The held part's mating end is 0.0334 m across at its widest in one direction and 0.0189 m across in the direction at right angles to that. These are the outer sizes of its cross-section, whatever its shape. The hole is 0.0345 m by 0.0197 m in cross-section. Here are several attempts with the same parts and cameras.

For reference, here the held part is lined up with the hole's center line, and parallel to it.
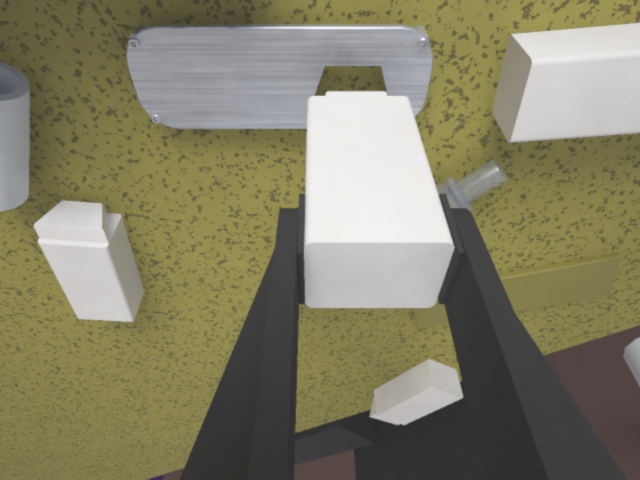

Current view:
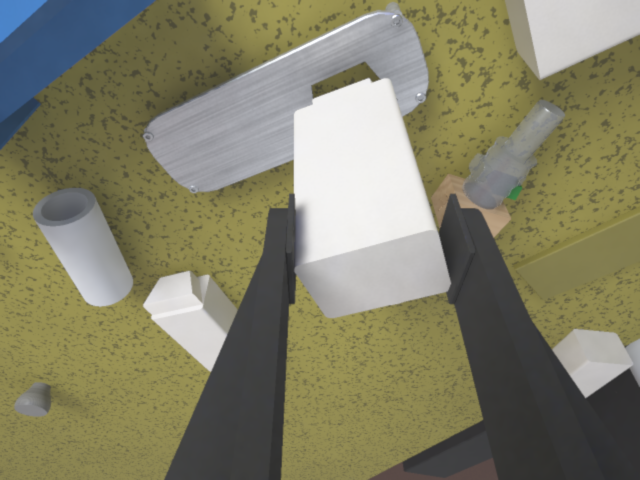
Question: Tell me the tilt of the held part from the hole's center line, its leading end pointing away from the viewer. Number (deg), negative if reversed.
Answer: -2

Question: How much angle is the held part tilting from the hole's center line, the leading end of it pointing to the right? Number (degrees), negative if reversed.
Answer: -2

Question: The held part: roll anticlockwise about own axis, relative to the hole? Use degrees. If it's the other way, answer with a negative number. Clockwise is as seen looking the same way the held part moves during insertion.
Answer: -4

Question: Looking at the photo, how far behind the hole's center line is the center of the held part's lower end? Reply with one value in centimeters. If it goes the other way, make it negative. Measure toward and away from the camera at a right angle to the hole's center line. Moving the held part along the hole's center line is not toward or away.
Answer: -0.03

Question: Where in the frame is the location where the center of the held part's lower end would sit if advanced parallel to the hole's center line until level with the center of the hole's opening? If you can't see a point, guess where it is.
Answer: [347, 95]

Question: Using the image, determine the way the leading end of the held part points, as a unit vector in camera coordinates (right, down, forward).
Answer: [-0.03, -0.74, 0.67]

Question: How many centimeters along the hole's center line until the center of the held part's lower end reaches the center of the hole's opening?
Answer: 1.10 cm

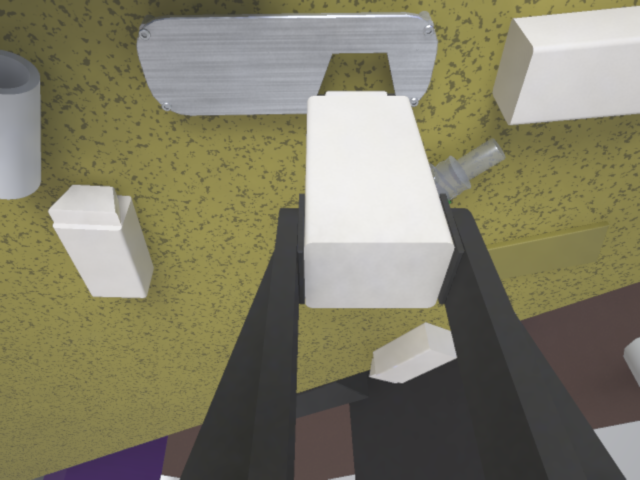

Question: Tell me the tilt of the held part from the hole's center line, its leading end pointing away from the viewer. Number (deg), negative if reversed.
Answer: 5

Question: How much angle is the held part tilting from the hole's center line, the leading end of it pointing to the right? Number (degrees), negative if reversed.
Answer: 1

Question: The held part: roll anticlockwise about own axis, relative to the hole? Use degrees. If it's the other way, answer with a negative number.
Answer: 0

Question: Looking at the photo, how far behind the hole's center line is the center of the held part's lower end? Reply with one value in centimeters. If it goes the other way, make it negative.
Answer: -0.14

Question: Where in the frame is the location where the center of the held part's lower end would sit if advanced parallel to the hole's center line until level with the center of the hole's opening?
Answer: [348, 74]

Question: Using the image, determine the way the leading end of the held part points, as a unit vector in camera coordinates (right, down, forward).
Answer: [0.00, -0.72, 0.69]

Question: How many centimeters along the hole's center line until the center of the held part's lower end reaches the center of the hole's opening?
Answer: 2.72 cm

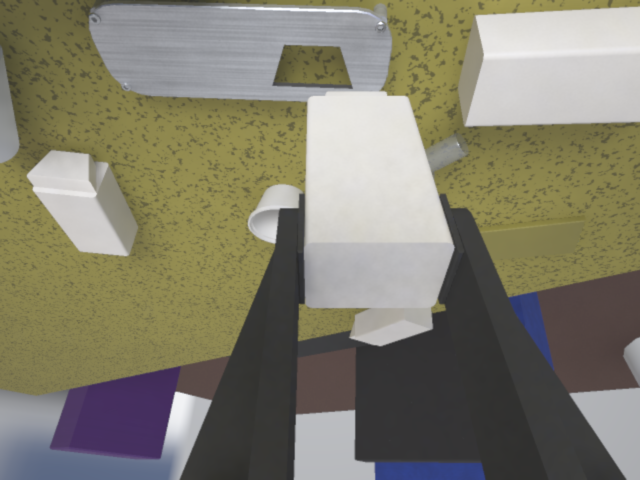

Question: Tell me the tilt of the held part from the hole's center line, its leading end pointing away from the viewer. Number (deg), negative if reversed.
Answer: 13

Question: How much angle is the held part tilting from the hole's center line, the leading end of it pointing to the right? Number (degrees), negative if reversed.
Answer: -3

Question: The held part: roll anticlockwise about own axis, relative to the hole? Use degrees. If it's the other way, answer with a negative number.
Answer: 0

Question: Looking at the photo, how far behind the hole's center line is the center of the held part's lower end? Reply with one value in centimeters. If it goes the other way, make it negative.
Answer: -0.09

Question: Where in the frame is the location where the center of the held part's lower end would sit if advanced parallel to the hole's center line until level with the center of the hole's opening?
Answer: [355, 67]

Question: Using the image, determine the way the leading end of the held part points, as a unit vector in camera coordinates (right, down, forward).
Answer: [0.00, -0.72, 0.69]

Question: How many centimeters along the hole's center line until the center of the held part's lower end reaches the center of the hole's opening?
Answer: 2.67 cm

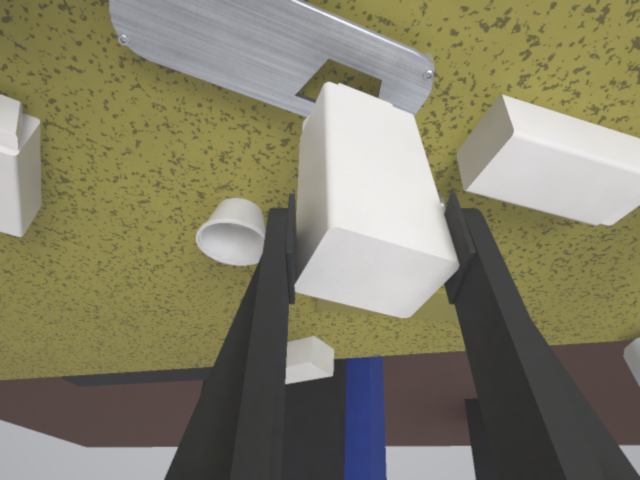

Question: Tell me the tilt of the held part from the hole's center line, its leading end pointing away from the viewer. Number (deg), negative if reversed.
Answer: 7

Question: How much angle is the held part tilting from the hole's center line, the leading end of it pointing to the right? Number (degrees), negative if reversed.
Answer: -4

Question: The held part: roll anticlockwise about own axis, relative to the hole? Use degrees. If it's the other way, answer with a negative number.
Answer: -1

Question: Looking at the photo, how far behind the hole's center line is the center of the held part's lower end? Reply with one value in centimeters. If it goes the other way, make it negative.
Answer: 0.14

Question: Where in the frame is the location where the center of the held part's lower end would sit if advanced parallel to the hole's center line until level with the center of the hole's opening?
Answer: [354, 94]

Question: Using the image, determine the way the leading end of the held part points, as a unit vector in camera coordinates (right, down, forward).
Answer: [0.00, -0.72, 0.69]

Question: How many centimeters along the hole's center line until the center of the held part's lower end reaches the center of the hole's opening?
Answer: 1.26 cm

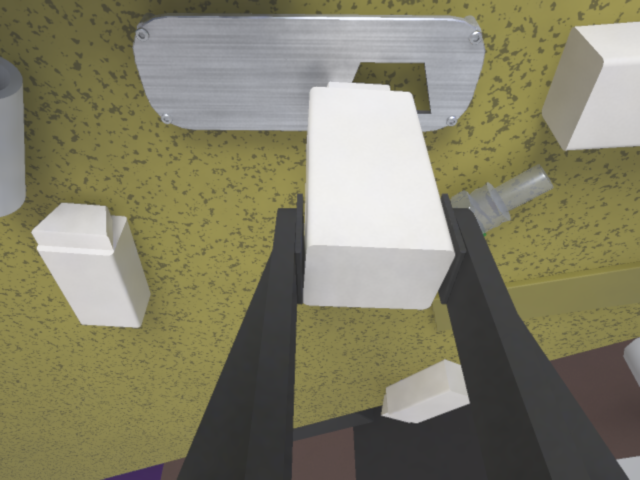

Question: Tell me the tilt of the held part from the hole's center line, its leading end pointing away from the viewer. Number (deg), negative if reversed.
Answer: 0

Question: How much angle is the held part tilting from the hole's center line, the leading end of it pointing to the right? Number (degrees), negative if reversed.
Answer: 0

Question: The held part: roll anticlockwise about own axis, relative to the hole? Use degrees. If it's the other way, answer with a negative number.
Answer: -3

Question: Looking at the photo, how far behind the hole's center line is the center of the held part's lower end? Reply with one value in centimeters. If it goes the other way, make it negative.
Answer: 0.38

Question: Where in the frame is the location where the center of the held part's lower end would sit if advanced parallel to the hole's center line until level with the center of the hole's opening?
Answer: [355, 105]

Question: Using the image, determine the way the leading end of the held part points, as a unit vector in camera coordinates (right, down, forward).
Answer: [0.00, -0.76, 0.65]

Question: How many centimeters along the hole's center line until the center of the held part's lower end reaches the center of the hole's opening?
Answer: 0.01 cm

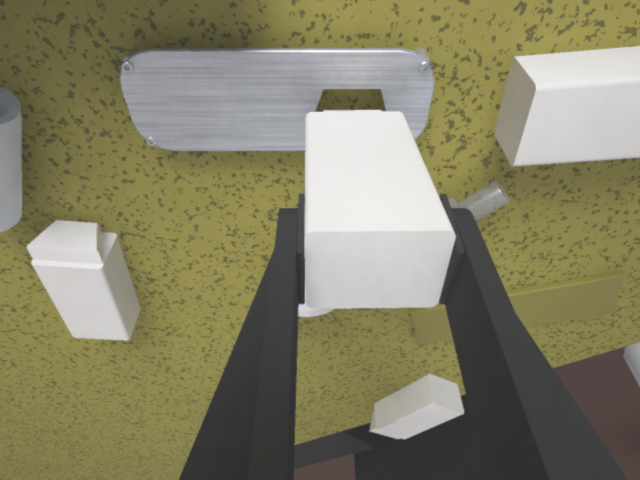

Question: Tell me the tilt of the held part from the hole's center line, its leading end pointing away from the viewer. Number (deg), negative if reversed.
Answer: 7

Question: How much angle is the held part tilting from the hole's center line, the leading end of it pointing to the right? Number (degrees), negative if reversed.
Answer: -2

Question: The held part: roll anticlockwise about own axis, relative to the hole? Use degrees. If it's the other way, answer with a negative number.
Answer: 0

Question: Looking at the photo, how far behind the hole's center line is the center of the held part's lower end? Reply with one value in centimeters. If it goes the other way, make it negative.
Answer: 0.31

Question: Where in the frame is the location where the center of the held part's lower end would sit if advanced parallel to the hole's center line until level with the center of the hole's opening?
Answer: [349, 120]

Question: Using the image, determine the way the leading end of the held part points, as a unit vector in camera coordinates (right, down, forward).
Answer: [-0.01, -0.63, 0.78]

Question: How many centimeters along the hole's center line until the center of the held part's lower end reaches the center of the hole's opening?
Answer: 0.92 cm

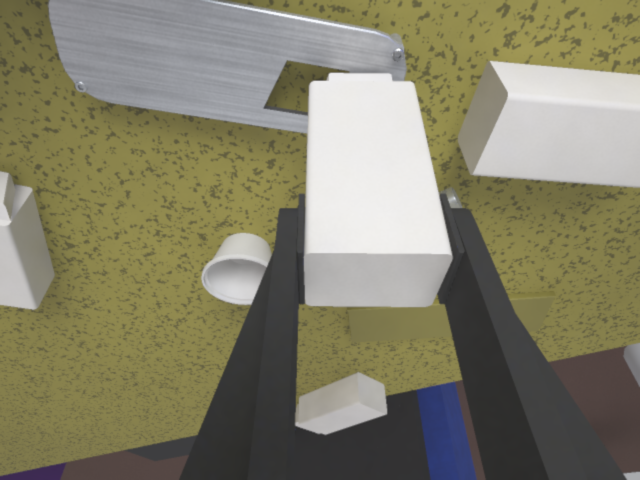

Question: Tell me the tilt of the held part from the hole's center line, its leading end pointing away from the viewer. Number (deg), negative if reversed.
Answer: -5

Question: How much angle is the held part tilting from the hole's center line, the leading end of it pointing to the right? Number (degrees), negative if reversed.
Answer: 1

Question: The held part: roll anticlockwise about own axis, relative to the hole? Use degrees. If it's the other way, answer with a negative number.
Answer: 10

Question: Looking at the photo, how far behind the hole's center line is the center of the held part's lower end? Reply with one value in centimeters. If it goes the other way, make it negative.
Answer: 0.23

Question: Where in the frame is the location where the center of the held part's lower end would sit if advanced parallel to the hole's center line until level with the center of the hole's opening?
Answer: [357, 94]

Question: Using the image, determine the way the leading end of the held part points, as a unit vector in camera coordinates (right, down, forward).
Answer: [0.01, -0.80, 0.60]

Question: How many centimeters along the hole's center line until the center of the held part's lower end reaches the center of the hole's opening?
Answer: 0.11 cm
